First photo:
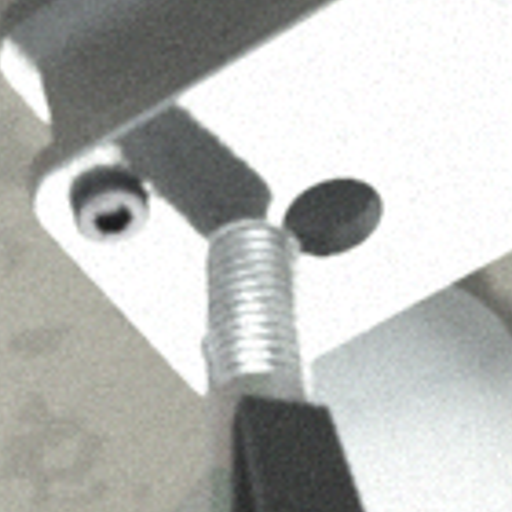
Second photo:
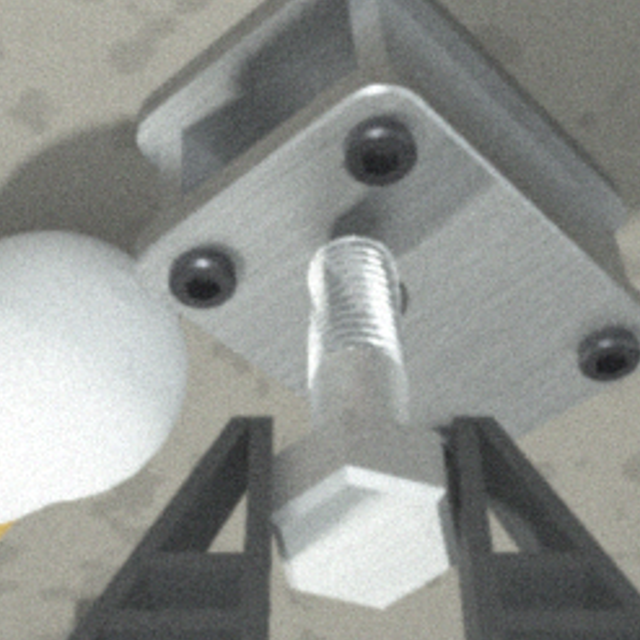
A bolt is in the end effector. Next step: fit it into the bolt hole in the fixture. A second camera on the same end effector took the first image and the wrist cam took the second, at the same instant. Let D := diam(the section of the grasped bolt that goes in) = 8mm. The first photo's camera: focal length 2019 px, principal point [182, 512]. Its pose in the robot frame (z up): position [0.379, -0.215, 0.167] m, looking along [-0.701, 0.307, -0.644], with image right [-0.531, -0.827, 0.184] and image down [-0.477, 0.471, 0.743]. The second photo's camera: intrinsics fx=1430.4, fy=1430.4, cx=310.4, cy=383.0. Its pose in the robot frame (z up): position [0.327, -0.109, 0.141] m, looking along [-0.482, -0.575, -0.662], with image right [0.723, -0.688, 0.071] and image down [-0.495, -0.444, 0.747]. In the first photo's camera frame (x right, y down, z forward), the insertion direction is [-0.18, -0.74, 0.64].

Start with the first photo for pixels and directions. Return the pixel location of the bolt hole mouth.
[332, 217]
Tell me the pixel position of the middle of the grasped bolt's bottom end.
[252, 252]
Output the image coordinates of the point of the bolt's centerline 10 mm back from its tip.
[255, 344]
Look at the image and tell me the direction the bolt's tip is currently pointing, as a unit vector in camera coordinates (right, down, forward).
[0.00, -0.78, 0.63]
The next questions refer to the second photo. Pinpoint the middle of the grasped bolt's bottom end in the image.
[354, 271]
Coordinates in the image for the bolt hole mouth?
[362, 303]
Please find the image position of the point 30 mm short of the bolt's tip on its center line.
[363, 504]
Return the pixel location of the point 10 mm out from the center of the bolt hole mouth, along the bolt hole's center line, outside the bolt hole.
[373, 382]
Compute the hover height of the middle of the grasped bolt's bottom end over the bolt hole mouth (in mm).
3.1 mm
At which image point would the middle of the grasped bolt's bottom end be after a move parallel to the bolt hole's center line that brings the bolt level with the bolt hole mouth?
[350, 248]
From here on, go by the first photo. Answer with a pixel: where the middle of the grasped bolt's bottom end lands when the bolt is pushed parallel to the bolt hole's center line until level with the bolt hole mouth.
[244, 227]
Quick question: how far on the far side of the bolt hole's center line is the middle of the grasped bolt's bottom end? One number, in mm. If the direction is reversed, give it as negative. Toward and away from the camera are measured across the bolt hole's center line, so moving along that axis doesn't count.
-2.2
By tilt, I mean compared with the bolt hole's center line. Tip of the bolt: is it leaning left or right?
Right.
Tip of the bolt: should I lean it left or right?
Left.
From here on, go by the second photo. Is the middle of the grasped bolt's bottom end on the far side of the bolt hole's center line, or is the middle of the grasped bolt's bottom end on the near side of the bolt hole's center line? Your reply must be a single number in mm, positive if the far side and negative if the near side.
-7.3
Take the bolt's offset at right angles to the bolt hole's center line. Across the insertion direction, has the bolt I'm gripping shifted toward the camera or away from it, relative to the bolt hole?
It has shifted toward the camera.
